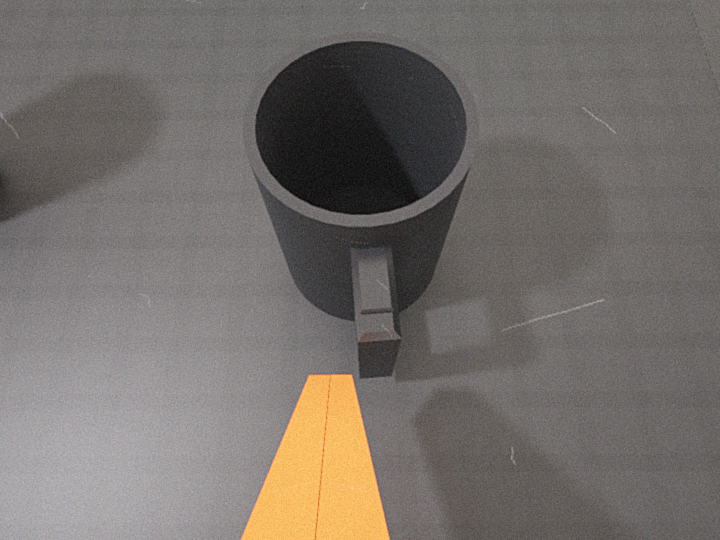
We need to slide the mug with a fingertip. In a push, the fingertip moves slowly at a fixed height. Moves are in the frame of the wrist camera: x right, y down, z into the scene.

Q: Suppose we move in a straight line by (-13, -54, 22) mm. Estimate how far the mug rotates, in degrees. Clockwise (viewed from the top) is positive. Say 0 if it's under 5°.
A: 15

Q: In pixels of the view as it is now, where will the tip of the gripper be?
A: (299, 221)

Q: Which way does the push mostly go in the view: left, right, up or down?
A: up

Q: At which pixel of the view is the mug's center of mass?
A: (363, 221)

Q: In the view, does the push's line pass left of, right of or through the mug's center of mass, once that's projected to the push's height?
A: Left of it

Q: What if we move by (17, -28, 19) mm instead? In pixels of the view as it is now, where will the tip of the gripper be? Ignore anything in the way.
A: (385, 297)

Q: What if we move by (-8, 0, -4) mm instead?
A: (302, 396)
